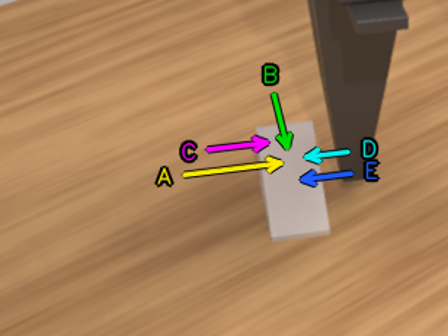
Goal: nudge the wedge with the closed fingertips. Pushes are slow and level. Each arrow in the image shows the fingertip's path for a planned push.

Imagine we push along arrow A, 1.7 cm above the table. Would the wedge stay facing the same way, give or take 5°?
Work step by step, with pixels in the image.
The push goes from (184, 174) to (280, 163).
In the image, it goes mostly right.
The center of mass is at (290, 180). Projected to the push's height, it's at (290, 173).
The push's line passes above the center of mass.
Pushing right, above the center of mass, turns it clockwise.
Answer: No
